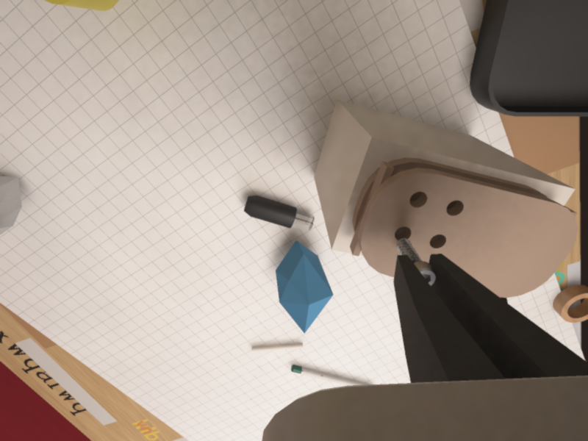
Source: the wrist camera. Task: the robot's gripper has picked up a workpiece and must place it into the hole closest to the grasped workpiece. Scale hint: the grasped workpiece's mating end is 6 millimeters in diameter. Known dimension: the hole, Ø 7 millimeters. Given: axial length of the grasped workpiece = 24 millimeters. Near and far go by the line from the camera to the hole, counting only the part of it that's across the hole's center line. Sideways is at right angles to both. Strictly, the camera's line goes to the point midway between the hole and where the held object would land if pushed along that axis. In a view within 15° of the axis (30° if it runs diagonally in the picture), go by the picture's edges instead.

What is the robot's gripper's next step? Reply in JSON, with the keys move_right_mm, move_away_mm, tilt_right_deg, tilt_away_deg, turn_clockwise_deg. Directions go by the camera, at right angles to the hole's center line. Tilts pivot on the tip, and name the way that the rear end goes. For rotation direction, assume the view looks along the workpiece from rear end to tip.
{"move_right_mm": 2.1, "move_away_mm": -3.6, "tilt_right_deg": 0, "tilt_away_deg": 0, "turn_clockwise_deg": 0}
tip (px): (403, 244)
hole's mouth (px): (402, 234)
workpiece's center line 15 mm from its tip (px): (415, 264)
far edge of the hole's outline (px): (406, 239)
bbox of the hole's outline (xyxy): [394, 226, 411, 241]
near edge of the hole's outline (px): (399, 228)
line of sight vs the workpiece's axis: 36 degrees
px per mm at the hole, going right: 2.5
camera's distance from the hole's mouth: 15.4 cm
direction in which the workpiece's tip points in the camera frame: [-0.04, -0.46, 0.89]
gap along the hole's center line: 1.3 mm
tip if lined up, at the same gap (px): (403, 235)
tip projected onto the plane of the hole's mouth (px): (402, 242)
